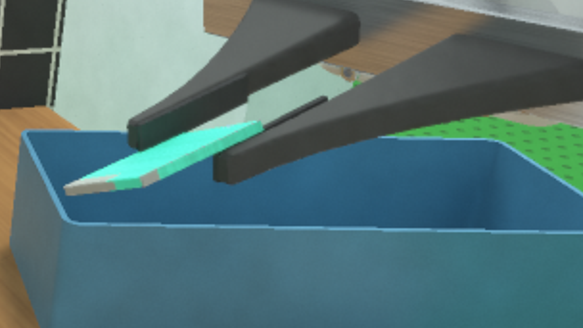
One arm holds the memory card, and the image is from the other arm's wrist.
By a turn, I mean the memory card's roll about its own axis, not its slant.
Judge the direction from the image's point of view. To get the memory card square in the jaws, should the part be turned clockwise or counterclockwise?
Clockwise
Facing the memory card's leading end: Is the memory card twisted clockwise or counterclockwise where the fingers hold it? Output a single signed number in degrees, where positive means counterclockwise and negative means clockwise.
23
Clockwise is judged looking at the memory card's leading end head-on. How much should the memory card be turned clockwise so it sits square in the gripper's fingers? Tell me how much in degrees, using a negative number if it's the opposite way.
23
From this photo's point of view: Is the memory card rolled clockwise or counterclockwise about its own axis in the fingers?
Counterclockwise
